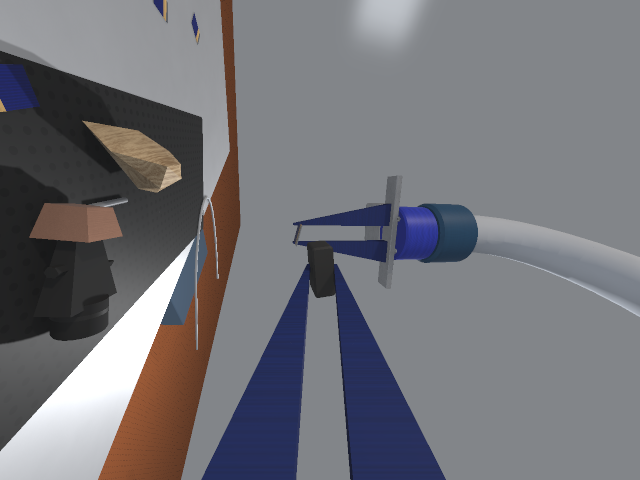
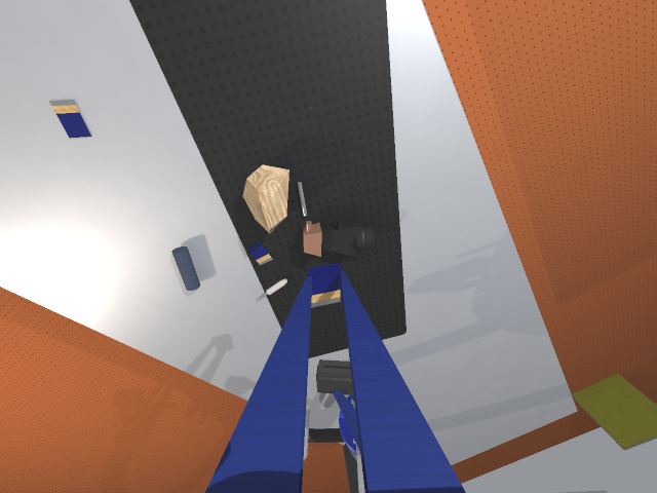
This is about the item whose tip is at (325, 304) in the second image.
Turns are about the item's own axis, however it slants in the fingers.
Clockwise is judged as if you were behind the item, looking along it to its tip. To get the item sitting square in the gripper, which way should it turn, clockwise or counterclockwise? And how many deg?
14° clockwise

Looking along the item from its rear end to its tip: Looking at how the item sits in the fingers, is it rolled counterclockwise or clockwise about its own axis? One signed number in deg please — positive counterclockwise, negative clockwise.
14
